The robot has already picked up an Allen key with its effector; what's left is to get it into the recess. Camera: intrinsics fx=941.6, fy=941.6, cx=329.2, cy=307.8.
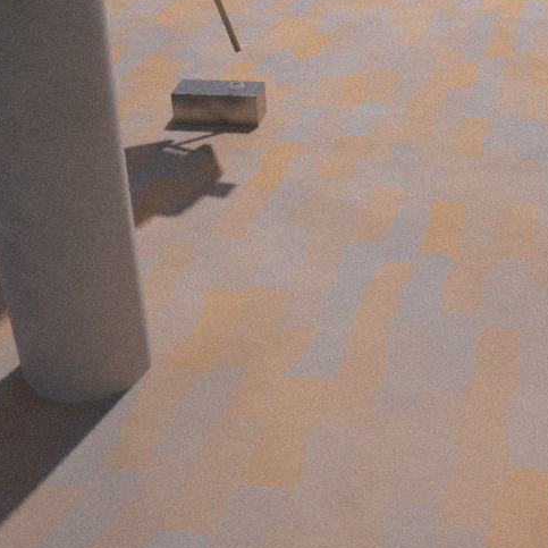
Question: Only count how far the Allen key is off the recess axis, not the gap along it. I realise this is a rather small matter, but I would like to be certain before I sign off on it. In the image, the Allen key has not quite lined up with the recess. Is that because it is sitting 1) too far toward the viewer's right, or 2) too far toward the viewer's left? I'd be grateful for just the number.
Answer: 1
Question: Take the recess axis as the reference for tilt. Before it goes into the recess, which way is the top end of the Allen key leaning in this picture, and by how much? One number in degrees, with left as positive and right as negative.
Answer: 19°
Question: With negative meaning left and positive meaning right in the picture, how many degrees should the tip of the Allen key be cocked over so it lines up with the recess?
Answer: -19°
